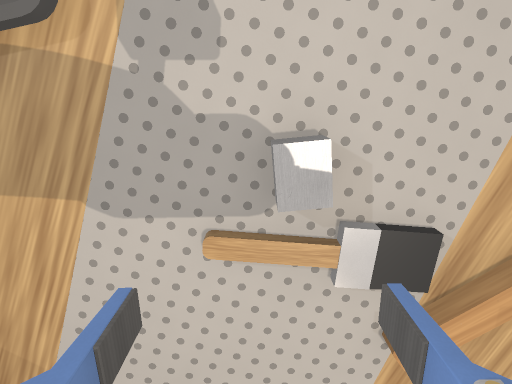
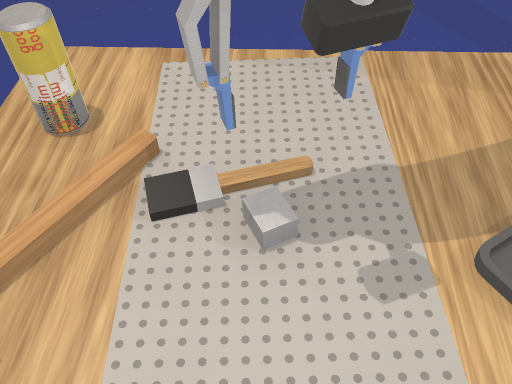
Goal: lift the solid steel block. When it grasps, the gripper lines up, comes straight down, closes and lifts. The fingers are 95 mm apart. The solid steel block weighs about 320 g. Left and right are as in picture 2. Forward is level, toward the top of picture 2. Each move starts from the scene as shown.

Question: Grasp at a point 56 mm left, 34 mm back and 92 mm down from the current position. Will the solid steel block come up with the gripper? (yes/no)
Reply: no

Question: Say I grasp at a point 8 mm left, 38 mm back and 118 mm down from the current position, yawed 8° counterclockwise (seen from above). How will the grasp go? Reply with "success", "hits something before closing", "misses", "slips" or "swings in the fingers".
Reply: hits something before closing

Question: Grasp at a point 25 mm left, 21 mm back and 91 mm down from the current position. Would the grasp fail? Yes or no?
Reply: No

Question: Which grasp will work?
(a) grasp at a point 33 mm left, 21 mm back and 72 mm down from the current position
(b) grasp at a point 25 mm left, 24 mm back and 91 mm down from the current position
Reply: (b)

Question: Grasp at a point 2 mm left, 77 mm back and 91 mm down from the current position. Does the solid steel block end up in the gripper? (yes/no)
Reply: no

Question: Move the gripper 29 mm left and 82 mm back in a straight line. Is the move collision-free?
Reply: Yes

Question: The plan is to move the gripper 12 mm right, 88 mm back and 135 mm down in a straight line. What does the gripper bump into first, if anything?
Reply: The table
